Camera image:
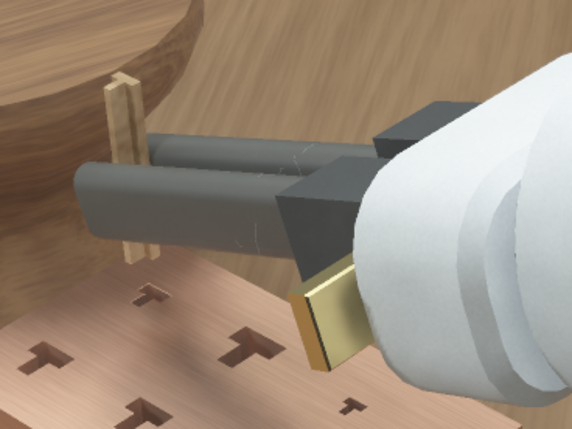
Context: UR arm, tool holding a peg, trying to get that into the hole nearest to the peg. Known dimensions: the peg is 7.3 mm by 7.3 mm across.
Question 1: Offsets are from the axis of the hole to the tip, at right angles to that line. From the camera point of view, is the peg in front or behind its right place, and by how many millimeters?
Behind, 4.1 mm
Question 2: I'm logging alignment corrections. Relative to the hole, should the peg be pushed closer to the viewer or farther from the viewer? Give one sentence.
It should be pushed closer to the viewer.
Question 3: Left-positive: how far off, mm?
0.8 mm
